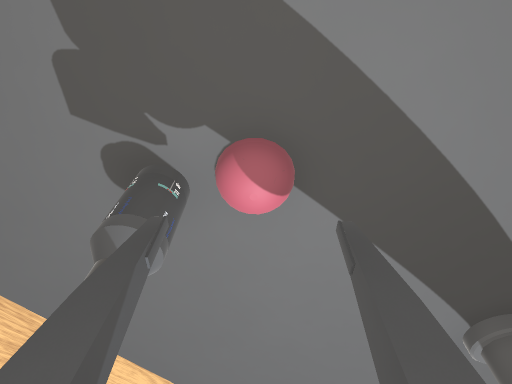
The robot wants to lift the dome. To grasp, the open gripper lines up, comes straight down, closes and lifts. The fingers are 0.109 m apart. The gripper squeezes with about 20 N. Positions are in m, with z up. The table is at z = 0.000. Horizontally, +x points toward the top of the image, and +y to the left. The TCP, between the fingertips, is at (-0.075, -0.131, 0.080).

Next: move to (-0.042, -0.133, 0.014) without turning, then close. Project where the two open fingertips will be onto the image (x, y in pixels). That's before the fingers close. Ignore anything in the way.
(186, 133) and (326, 137)

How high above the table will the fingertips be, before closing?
0.014 m

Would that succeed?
No
